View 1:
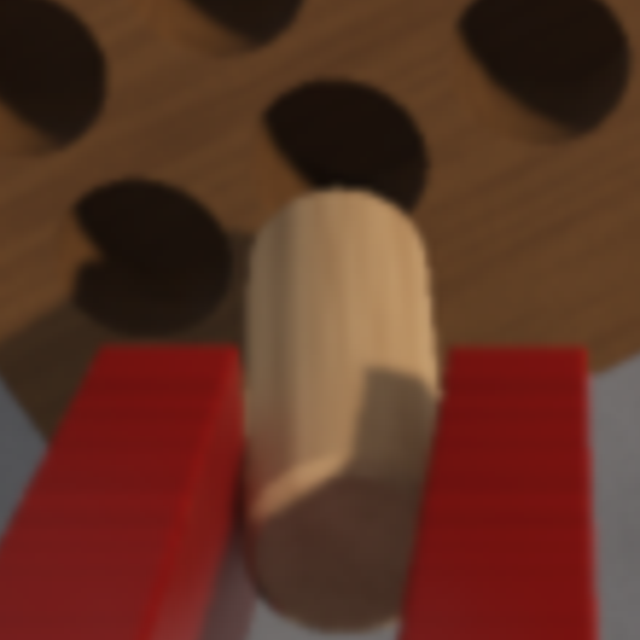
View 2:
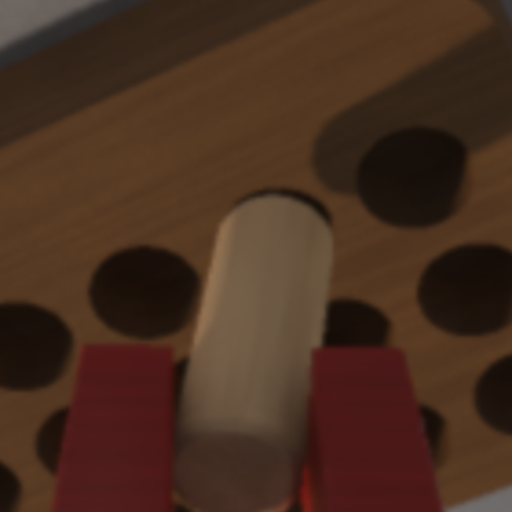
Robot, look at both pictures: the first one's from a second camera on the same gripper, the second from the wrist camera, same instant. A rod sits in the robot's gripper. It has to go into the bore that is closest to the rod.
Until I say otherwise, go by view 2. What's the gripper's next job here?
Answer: Swing the rod's back end 8° right, pivoting on its leading end. Move the rod 4.0 mm away from the camera. Then guide it straight in.
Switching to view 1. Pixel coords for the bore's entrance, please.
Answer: (338, 161)
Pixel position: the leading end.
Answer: (337, 264)
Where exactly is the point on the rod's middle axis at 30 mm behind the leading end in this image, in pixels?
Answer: (346, 515)
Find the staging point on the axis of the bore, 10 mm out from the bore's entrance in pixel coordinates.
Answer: (318, 230)
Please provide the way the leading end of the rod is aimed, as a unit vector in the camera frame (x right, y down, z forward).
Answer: [-0.13, -0.41, 0.90]
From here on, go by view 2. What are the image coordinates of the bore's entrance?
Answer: (277, 237)
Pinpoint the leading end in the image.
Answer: (276, 241)
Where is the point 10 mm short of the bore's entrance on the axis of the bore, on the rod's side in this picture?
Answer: (281, 296)
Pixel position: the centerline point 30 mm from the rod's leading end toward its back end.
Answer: (239, 446)
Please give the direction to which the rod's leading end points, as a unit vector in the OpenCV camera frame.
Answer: [0.15, -0.57, 0.81]
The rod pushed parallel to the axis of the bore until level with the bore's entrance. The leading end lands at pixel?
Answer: (274, 203)
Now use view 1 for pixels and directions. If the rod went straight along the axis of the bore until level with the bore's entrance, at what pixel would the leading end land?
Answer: (350, 218)
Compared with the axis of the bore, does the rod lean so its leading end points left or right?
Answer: left
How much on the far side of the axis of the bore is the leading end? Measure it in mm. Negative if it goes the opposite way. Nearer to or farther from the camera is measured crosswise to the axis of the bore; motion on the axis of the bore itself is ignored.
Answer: 3.6
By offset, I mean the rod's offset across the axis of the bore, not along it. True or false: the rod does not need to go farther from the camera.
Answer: True
